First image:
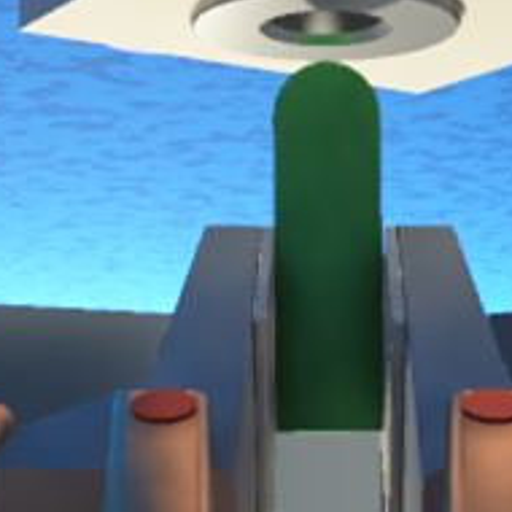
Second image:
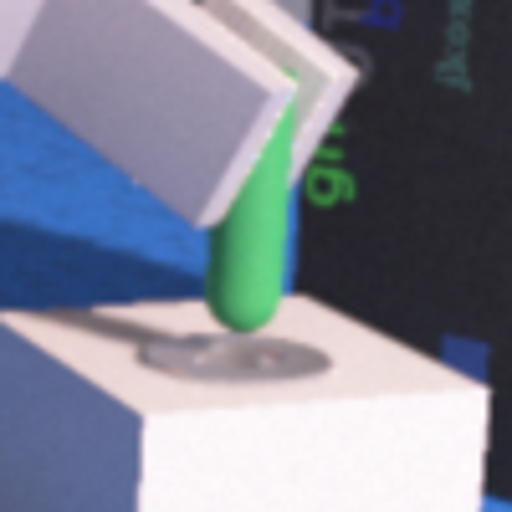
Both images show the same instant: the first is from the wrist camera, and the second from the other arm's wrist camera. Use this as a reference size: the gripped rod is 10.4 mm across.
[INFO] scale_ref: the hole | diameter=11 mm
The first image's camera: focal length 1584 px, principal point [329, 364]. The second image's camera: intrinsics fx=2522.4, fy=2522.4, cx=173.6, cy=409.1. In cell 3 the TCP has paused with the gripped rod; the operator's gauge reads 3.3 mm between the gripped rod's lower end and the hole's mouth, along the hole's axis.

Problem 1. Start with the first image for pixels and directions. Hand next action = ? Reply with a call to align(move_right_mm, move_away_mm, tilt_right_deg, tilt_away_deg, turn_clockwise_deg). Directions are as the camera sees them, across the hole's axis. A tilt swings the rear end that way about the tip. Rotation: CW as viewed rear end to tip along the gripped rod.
align(0.0, -0.1, 0, 0, 0)
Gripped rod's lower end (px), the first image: [326, 63]
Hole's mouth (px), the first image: [326, 29]
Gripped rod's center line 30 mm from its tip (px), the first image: [329, 373]
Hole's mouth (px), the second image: [238, 355]
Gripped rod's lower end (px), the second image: [240, 331]
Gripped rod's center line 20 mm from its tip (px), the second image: [250, 186]
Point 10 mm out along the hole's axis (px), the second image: [242, 283]
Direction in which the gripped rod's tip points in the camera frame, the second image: [-0.06, 0.96, 0.27]
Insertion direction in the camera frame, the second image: [-0.05, 0.96, 0.27]
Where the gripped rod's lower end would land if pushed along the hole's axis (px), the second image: [238, 355]
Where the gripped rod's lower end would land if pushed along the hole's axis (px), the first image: [325, 29]
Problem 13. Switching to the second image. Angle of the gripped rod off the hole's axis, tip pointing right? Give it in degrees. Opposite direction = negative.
-1
